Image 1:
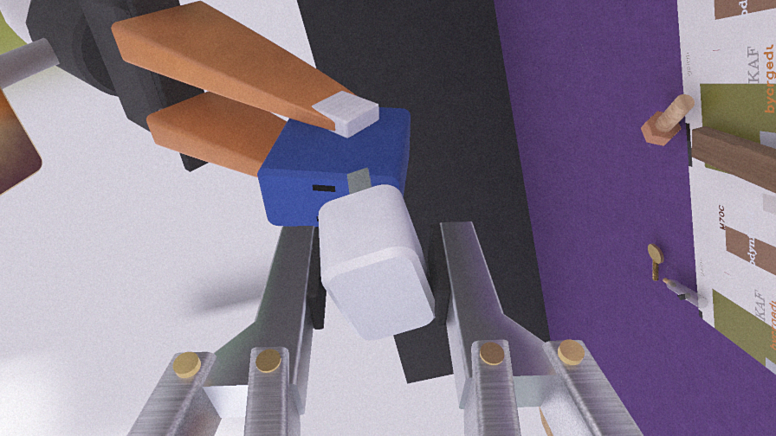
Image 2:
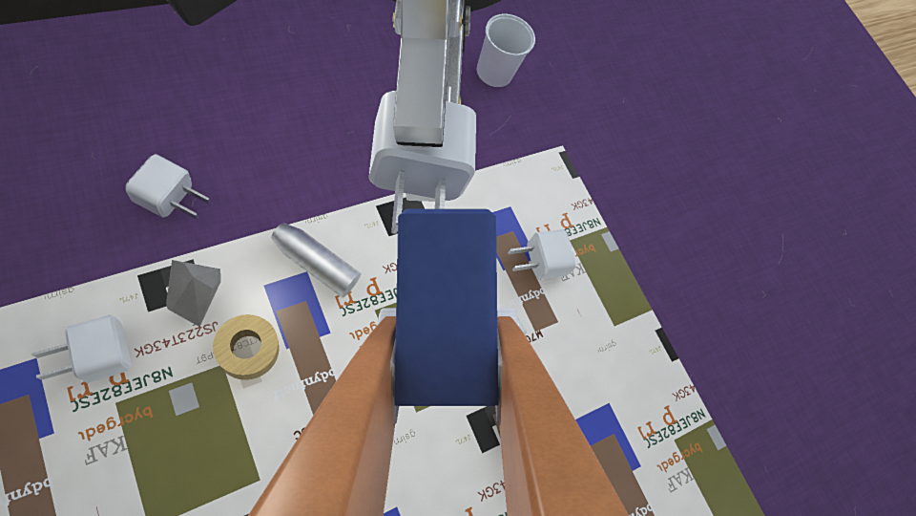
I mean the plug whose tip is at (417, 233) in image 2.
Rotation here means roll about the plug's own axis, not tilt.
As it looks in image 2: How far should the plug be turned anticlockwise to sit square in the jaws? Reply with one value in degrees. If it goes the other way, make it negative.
16.5
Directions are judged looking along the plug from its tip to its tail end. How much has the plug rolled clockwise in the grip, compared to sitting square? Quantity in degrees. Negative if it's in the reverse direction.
16.5
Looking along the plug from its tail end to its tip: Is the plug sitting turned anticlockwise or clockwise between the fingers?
Anticlockwise
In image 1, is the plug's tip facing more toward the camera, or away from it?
Away
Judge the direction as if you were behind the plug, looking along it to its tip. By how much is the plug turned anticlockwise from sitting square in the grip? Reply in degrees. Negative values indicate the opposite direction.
16.5
